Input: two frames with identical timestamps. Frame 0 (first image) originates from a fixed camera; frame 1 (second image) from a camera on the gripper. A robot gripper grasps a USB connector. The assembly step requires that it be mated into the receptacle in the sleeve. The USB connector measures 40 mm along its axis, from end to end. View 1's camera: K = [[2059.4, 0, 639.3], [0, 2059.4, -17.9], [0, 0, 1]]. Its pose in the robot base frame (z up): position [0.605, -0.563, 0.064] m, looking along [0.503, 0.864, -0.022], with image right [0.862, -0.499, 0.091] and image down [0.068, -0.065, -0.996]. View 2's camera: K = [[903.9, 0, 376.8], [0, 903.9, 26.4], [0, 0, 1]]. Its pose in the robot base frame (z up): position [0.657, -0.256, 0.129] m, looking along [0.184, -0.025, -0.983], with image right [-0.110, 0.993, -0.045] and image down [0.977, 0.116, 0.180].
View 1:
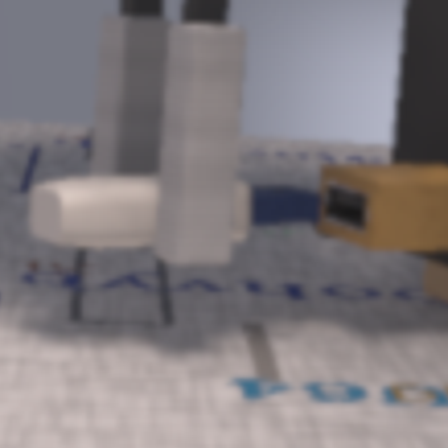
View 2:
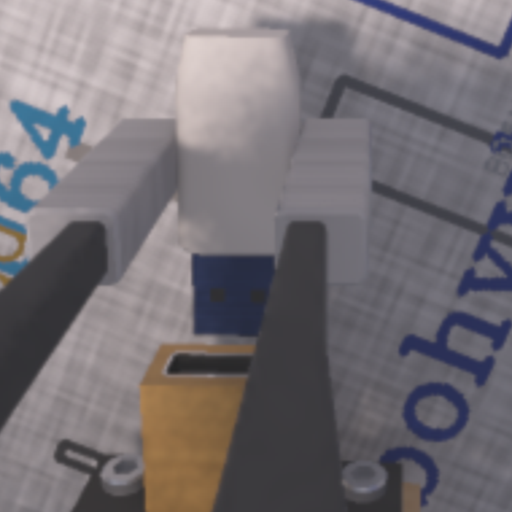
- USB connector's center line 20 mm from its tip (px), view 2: (239, 183)
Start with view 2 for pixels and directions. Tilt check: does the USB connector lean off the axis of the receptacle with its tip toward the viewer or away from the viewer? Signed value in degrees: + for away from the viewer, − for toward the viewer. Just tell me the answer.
-2
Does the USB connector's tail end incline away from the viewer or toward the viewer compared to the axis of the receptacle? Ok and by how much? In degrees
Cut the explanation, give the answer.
2° away
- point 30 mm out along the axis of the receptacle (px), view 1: (159, 207)
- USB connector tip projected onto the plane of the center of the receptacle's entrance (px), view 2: (242, 365)
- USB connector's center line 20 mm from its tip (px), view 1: (178, 208)
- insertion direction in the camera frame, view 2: [0.00, 0.98, 0.18]
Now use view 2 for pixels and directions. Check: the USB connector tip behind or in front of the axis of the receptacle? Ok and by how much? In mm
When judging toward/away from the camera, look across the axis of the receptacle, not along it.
0.8 mm in front
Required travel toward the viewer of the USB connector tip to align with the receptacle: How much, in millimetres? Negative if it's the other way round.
-0.8
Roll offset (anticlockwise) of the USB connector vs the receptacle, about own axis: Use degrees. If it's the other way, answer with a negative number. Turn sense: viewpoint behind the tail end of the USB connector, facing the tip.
2
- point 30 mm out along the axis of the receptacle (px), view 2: (208, 149)
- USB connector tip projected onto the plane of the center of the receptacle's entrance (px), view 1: (335, 203)
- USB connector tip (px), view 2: (241, 328)
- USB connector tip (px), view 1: (303, 203)
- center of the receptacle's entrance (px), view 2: (216, 364)
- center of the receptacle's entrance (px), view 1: (346, 206)
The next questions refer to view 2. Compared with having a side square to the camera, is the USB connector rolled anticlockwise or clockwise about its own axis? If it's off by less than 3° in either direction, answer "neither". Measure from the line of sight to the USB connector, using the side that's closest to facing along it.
clockwise
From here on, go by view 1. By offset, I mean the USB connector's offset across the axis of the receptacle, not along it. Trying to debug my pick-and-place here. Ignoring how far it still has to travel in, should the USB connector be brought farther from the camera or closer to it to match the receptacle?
Closer
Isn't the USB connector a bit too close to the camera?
No
